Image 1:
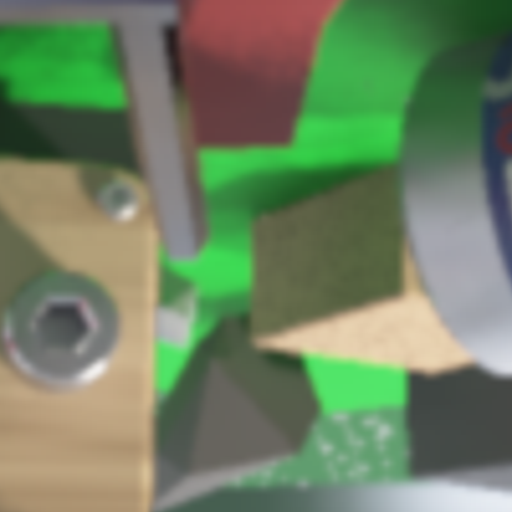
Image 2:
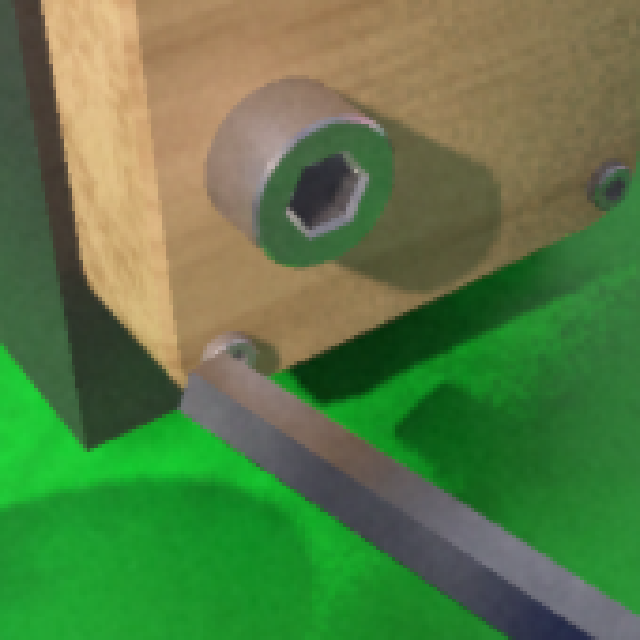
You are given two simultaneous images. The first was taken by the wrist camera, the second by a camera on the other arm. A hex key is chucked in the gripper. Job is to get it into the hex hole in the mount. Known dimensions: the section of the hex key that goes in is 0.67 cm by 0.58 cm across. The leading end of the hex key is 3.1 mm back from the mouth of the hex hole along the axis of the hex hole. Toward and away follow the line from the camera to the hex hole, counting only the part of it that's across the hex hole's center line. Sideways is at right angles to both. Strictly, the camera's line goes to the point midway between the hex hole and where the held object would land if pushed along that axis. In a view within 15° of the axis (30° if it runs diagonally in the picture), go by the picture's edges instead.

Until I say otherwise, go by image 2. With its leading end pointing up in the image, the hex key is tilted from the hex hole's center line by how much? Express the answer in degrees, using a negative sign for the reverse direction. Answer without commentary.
-10.0
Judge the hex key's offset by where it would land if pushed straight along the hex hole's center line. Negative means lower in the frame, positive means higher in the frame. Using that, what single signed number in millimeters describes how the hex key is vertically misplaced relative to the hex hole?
-18 mm
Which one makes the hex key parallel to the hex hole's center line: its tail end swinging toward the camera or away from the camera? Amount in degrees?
toward, 6.5°
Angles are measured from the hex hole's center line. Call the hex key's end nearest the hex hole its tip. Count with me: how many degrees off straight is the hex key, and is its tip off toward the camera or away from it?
6.5 degrees, toward the camera.
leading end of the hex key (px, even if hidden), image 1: (183, 239)
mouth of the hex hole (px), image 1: (63, 325)
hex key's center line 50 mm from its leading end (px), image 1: (158, 96)
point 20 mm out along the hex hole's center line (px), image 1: (79, 286)
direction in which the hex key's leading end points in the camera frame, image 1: [-0.02, 0.33, 0.95]
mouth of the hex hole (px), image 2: (327, 194)
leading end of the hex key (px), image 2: (207, 385)
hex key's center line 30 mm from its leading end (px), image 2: (486, 570)
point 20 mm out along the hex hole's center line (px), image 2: (471, 314)
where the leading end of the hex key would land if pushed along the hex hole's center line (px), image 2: (188, 366)
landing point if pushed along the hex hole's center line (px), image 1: (180, 246)
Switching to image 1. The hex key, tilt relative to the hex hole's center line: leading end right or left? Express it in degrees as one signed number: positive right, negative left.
10.9
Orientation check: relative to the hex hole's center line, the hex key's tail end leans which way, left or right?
left
